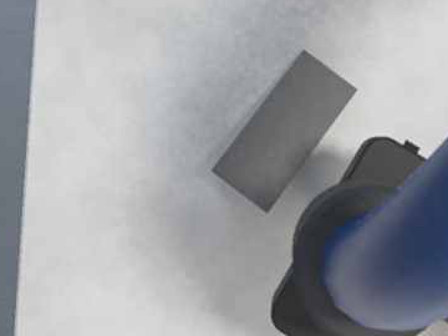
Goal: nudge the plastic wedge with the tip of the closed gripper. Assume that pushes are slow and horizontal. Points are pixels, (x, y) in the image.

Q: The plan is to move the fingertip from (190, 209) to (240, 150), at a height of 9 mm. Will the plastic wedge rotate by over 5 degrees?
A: Yes
